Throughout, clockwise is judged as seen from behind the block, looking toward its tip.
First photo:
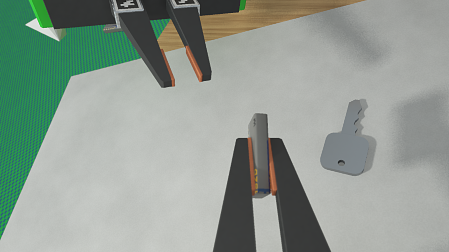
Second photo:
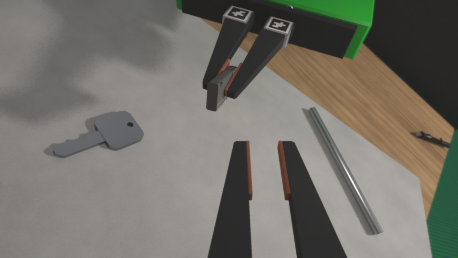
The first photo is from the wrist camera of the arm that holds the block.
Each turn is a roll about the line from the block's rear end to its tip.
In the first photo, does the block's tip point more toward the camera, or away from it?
Away
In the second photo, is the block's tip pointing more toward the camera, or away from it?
Toward
